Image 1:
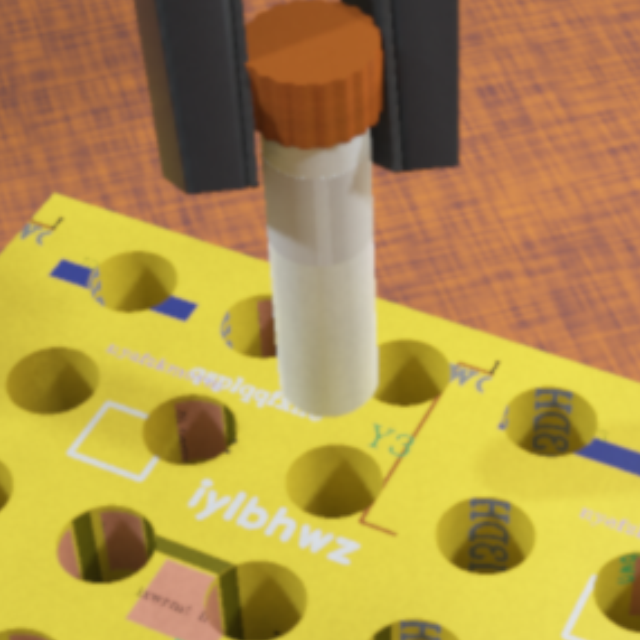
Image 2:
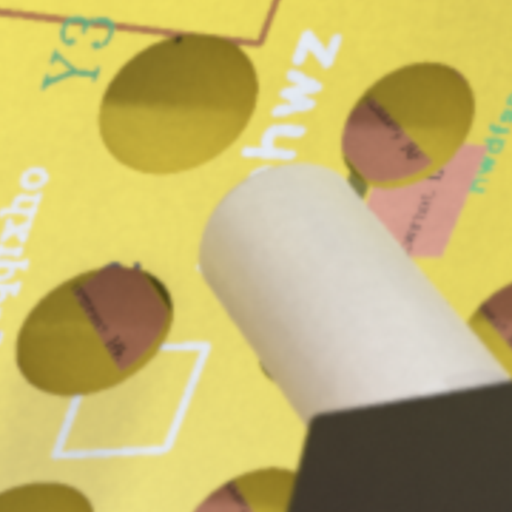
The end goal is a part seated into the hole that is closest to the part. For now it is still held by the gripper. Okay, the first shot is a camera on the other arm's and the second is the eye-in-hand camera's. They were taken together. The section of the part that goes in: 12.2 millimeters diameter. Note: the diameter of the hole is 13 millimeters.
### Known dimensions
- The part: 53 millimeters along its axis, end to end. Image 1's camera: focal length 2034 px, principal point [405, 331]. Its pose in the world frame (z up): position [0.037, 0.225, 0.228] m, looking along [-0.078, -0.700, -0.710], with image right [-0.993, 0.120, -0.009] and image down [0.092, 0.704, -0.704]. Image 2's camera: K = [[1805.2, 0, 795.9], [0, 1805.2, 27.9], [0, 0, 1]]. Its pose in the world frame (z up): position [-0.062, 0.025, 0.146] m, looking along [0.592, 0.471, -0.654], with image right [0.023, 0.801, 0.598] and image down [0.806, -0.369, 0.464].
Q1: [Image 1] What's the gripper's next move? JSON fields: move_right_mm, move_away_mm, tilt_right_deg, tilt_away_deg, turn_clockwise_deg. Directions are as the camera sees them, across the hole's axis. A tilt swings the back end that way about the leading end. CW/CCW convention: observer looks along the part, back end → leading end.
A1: {"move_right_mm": 0.0, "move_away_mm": 0.0, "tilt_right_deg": 0, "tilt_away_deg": 0, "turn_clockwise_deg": 0}

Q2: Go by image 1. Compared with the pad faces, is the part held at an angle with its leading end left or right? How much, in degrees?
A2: Right, 5 degrees

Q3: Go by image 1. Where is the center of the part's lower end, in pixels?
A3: [329, 385]

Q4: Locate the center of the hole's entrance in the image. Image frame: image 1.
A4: [334, 480]

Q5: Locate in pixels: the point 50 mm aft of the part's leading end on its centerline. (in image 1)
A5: [310, 66]

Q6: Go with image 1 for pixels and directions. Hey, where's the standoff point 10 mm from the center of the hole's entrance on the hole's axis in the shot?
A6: [331, 430]

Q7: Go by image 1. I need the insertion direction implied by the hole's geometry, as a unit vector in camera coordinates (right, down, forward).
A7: [0.01, 0.70, 0.71]

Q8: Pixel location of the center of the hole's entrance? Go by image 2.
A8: [180, 104]

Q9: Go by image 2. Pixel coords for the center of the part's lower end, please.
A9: [274, 227]

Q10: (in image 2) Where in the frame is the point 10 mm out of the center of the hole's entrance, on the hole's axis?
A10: [229, 169]

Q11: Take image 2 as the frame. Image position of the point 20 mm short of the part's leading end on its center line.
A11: [398, 391]

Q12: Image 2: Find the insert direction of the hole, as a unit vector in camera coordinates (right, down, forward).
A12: [-0.60, -0.46, 0.65]

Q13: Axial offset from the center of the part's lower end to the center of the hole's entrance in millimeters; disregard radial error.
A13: 18.3 mm

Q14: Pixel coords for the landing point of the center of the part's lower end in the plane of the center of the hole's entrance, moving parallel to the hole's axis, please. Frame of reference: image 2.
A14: [180, 104]

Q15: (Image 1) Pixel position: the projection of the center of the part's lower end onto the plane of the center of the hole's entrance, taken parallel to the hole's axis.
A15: [334, 480]
